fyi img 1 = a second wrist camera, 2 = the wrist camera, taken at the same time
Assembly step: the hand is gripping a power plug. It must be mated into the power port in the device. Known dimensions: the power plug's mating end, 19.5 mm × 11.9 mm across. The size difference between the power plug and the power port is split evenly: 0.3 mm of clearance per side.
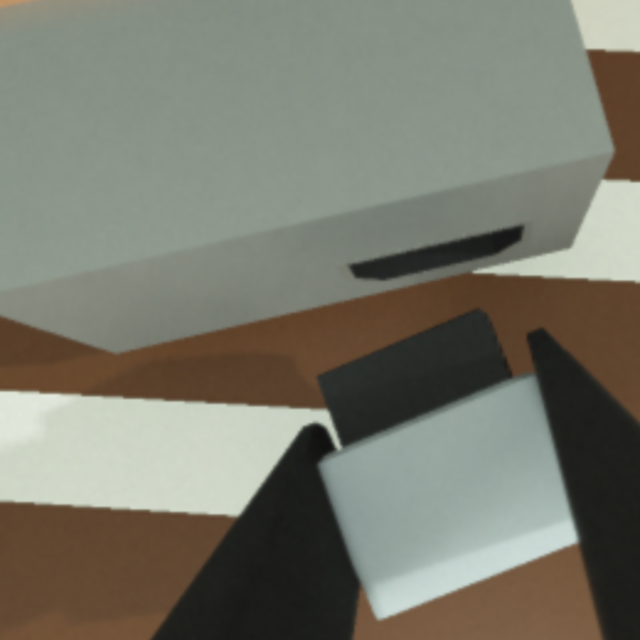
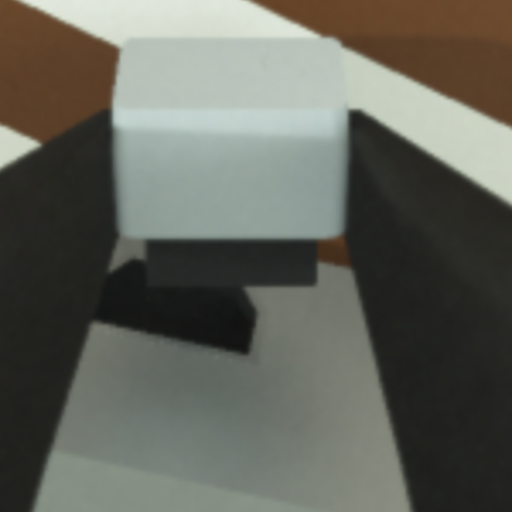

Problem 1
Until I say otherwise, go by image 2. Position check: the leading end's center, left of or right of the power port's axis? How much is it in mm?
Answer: Right, 5.6 mm

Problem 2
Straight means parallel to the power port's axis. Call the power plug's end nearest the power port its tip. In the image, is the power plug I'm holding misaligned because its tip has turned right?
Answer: Yes

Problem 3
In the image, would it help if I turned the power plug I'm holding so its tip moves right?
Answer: No

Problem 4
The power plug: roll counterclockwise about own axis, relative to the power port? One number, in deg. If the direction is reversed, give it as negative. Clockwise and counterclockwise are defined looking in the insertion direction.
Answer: +9

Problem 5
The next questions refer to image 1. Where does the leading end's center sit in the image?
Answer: [408, 345]

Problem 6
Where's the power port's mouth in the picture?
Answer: [438, 256]

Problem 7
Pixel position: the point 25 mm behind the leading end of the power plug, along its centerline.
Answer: [490, 560]

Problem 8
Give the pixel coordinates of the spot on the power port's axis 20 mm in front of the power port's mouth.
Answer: [477, 426]

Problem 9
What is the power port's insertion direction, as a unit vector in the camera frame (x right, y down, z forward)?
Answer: [-0.22, -0.95, 0.23]

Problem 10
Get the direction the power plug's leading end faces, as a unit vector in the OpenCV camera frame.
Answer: [-0.37, -0.90, 0.23]

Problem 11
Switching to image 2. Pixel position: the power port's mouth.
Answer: [176, 302]

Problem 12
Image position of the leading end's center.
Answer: [232, 254]

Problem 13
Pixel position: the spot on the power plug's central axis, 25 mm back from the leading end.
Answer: [230, 77]

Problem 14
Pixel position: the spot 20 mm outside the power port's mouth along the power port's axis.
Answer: [197, 175]

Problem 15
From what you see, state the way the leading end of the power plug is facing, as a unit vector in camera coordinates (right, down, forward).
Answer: [0.00, 0.85, 0.53]

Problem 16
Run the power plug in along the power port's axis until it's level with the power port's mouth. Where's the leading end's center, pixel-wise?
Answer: [221, 312]

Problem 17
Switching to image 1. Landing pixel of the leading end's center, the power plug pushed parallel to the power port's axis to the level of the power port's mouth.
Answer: [391, 267]

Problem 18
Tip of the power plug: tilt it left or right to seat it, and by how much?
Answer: Right by 8°

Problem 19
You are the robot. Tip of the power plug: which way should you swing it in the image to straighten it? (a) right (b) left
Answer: a
